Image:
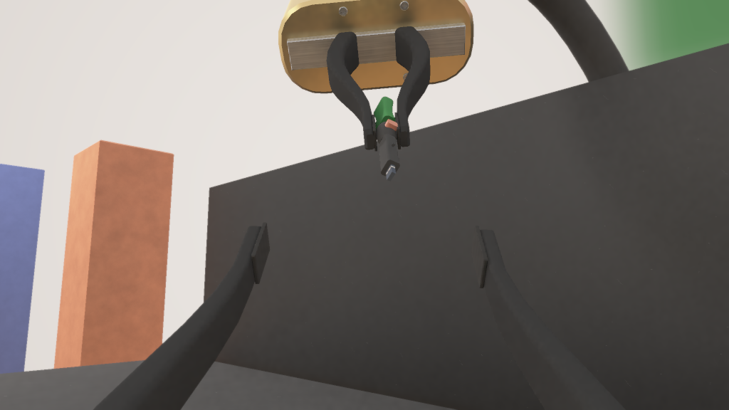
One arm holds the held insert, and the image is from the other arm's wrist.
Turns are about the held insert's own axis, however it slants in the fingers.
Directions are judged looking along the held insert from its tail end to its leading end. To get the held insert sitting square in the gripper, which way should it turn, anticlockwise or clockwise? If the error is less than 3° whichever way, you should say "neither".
Clockwise

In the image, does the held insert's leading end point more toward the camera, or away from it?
Toward

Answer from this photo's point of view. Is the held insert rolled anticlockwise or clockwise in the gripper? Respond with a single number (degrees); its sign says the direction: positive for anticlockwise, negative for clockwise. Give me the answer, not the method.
-32
